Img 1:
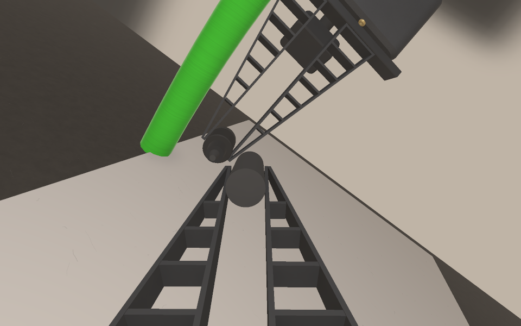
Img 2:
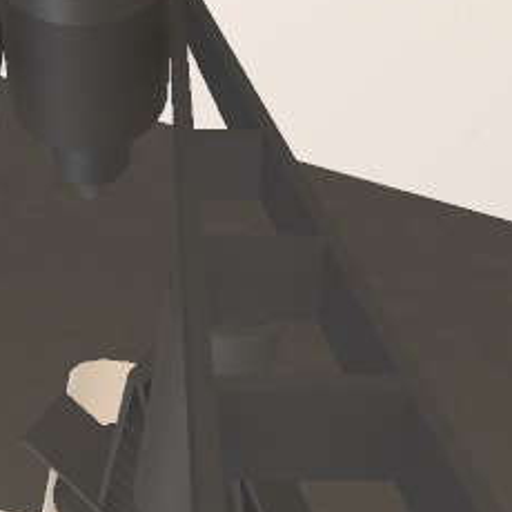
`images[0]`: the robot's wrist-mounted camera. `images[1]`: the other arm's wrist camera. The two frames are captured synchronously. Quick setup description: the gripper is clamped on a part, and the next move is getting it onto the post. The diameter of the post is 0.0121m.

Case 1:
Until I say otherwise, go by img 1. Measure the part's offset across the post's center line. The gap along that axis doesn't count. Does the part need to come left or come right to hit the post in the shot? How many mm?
Left, 21.5 mm
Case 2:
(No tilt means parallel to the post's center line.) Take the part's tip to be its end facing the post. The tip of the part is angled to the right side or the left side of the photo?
It is angled to the right side.
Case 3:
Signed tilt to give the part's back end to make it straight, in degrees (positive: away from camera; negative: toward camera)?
+7°
